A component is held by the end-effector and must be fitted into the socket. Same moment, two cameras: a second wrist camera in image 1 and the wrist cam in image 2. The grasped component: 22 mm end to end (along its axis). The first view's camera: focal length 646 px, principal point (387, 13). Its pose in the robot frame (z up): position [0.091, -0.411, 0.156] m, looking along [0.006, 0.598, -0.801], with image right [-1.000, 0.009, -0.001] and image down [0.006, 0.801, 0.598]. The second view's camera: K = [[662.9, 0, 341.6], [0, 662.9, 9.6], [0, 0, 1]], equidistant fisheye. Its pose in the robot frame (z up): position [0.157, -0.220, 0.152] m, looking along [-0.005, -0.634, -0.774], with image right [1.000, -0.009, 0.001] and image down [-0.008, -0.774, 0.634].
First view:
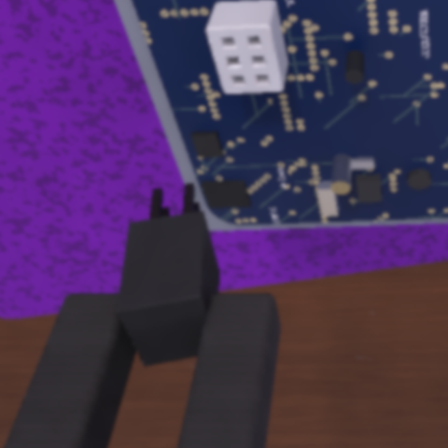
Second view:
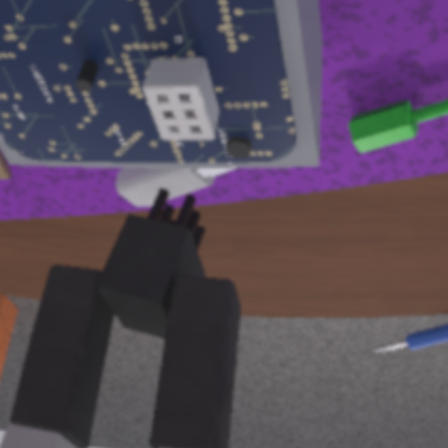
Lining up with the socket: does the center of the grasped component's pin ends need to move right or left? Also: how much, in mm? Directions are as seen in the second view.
left, 4.5 mm
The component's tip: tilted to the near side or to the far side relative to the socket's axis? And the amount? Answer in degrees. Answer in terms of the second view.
near side, 3°
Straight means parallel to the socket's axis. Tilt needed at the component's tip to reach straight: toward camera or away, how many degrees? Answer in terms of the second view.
Away, 3°
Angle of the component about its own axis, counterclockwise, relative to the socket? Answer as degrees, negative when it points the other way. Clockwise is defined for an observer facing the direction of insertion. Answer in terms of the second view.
-3
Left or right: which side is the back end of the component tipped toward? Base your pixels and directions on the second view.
Left
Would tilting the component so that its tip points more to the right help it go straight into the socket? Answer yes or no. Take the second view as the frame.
no
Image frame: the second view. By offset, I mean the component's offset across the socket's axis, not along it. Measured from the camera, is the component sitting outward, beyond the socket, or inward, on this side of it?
Inward
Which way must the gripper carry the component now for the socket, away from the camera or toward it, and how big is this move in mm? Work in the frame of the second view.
Away from the camera, 9.1 mm.
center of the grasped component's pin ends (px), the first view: (179, 207)
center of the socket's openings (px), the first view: (245, 61)
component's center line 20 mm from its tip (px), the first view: (171, 319)
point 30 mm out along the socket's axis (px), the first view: (213, 182)
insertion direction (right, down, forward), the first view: [0.00, -0.60, 0.80]
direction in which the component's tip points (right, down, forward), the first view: [-0.19, -0.59, 0.79]
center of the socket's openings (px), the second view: (179, 114)
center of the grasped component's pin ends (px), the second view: (183, 210)
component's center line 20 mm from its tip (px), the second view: (144, 305)
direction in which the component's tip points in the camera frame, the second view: [0.19, -0.62, 0.76]
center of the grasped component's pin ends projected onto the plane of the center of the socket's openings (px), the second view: (205, 92)
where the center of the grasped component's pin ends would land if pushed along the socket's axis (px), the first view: (216, 88)
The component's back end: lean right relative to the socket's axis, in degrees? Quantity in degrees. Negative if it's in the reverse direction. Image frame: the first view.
11
